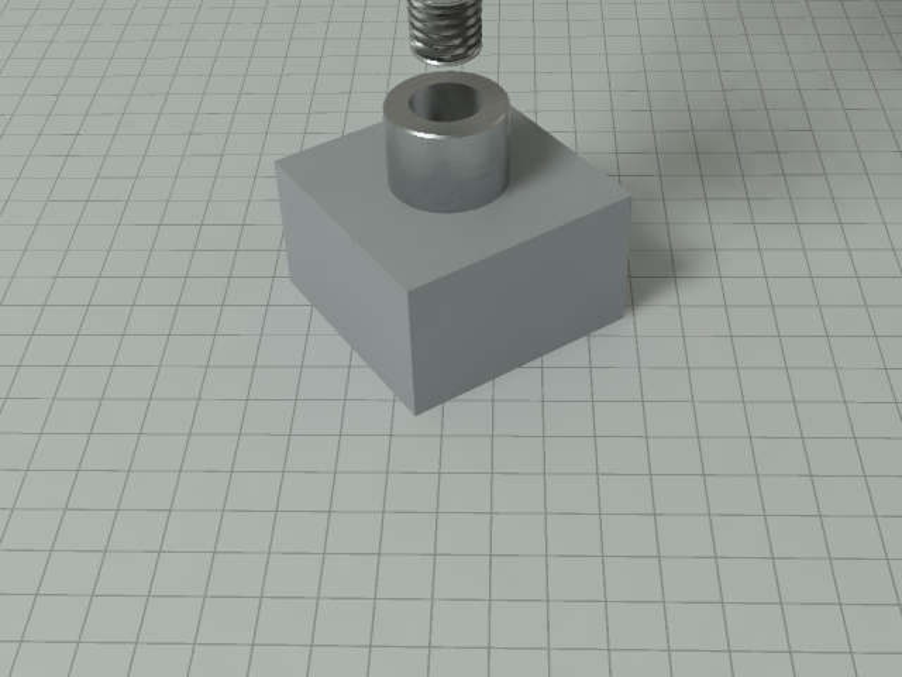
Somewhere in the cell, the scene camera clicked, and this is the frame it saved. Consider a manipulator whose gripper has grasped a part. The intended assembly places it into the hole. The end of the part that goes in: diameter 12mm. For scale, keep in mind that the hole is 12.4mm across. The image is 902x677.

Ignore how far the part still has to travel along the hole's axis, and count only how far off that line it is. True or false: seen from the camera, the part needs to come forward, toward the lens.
True
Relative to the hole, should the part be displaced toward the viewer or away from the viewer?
Toward the viewer
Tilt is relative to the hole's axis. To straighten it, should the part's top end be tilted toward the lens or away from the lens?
Away from the lens, 5 degrees.
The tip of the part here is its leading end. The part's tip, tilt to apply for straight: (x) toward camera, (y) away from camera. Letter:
x
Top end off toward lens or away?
toward
